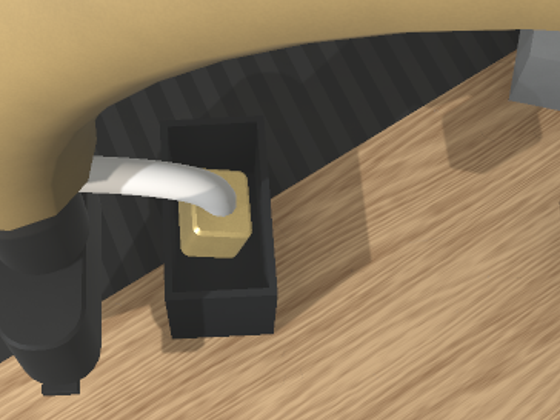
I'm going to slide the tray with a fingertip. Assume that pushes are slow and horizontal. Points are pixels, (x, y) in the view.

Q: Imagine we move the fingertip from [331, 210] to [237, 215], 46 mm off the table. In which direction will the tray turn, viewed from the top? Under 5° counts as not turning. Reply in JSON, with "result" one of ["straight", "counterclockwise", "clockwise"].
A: {"result": "straight"}
